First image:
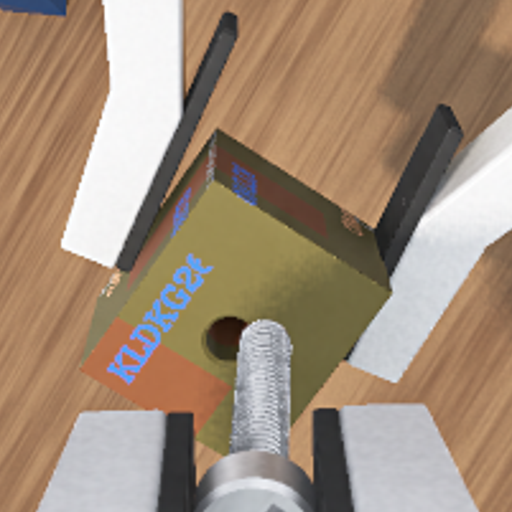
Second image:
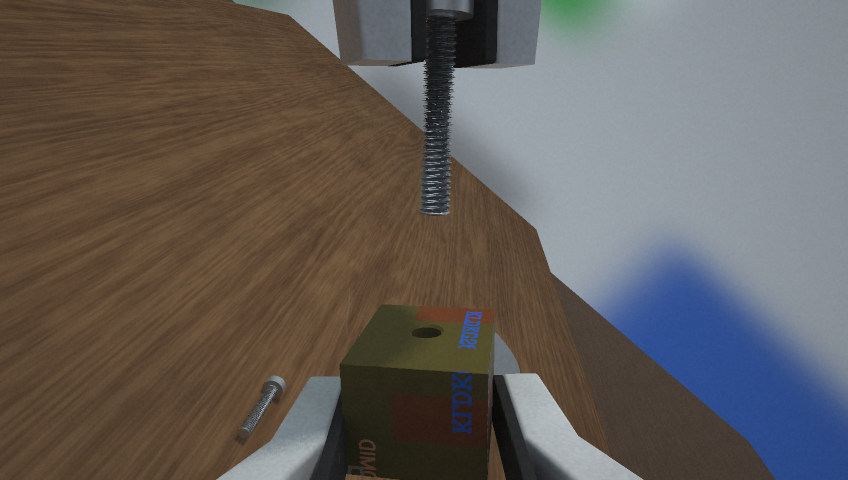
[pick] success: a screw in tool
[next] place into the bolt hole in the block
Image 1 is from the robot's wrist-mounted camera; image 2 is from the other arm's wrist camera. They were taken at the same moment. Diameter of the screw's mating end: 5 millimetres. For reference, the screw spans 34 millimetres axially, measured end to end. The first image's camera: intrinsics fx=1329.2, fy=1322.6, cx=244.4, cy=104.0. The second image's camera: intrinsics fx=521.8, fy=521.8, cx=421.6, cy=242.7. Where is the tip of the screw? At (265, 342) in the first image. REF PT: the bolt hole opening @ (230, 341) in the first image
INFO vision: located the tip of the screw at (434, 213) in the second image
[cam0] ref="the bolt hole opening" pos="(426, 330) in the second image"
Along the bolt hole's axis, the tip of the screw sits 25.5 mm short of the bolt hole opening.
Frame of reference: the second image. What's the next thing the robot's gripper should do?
Swing the screw's tail end 3 degrees left, pivoting on its leading end. Shift the screw 2 mm left and 12 mm to the far side. Then slide it straight in.
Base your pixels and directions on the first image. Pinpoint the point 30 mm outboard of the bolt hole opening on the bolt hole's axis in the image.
(229, 475)
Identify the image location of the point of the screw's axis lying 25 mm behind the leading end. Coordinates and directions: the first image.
(257, 476)
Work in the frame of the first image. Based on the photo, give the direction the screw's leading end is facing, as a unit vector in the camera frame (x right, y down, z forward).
[0.04, -0.25, 0.97]
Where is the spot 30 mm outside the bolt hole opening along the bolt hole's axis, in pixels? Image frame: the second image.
(423, 175)
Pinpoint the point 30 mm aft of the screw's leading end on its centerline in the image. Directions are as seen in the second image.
(441, 11)
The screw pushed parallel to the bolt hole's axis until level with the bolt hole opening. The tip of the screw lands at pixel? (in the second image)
(436, 359)
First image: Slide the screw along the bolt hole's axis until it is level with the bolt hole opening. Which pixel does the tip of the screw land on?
(261, 247)
